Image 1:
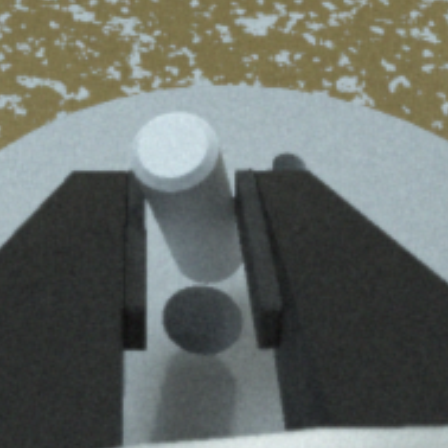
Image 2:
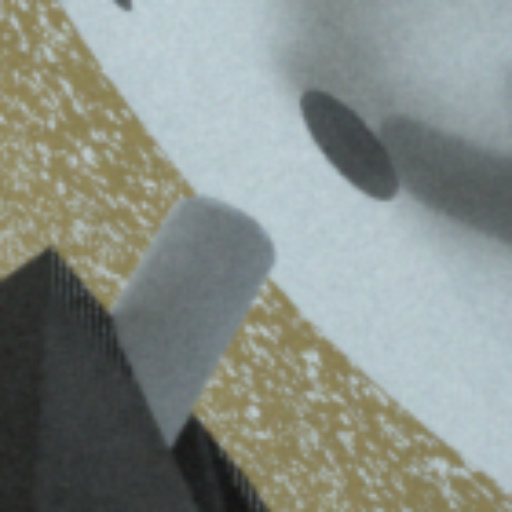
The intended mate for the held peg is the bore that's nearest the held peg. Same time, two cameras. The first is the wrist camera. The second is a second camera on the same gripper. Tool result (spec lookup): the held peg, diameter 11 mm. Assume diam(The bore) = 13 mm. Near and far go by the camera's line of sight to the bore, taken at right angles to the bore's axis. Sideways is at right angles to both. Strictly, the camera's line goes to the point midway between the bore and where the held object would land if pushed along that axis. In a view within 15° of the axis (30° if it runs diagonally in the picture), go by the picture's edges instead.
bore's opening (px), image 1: (202, 319)
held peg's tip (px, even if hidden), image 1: (210, 253)
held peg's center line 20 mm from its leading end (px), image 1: (190, 196)
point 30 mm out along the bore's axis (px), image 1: (234, 208)
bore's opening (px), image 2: (348, 146)
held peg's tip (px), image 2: (230, 221)
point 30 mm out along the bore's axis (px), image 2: (100, 352)
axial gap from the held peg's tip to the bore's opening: 12 mm
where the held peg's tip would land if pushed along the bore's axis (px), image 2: (323, 143)
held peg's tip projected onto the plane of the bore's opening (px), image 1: (199, 294)
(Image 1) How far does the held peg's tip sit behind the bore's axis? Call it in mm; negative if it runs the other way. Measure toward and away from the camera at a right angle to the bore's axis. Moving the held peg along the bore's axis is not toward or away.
+4
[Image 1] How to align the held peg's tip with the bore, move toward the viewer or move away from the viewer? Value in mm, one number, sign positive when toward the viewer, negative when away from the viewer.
+4
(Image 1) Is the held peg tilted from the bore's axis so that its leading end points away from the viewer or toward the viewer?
away
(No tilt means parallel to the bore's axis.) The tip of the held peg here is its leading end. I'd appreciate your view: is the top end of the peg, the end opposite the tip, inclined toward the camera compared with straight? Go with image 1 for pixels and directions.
Yes
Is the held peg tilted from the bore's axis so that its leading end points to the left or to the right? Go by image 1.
right
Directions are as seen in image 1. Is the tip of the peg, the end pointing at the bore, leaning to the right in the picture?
Yes
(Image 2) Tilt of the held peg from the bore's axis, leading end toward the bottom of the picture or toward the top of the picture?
up
